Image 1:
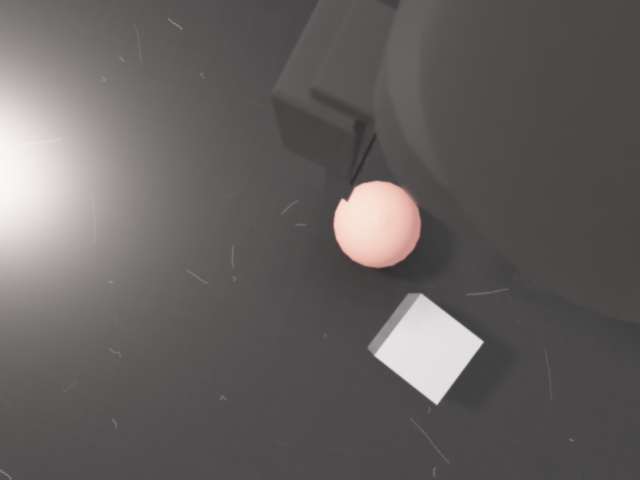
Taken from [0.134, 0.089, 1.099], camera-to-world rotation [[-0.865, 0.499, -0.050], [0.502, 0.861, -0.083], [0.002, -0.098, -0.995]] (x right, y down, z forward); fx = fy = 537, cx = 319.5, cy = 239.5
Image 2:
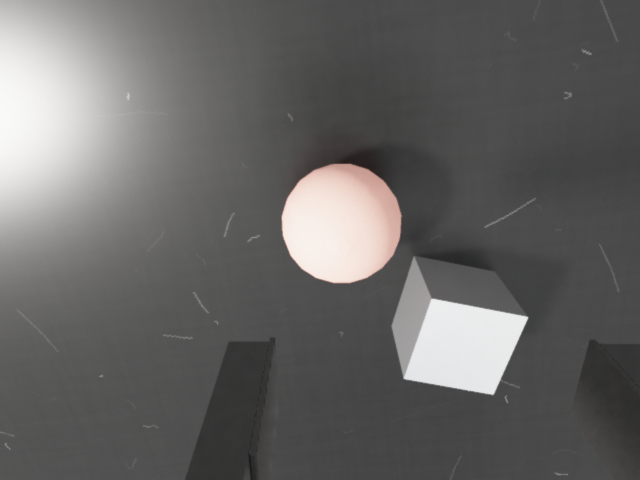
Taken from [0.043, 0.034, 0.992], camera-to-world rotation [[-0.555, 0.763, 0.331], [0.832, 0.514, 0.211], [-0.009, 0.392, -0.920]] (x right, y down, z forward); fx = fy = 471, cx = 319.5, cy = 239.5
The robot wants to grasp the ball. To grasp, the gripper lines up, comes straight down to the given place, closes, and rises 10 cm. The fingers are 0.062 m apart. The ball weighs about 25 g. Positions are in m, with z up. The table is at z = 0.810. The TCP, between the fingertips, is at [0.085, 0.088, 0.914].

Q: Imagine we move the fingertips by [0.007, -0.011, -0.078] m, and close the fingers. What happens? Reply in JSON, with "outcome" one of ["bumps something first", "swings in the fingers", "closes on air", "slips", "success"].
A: {"outcome": "success"}

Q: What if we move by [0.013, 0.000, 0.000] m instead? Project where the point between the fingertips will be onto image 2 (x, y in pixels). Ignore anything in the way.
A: [390, 414]

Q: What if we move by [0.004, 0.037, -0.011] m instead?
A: [525, 426]

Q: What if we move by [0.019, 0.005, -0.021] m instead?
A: [380, 379]

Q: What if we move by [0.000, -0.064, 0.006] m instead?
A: [132, 225]

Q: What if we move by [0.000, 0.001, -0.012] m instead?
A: [421, 343]

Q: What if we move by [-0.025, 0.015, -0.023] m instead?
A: [522, 271]
